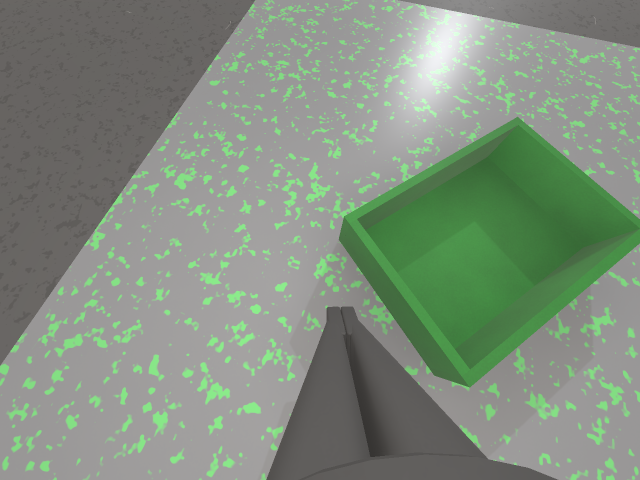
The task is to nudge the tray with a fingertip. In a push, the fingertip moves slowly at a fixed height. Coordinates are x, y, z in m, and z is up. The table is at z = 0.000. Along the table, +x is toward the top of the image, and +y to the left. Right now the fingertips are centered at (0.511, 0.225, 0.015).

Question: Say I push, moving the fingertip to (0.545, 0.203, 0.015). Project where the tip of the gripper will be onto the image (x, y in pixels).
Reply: (384, 252)

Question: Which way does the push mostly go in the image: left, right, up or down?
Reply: up

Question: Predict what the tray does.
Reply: It slides, and turns clockwise by about 10° (seen from above).
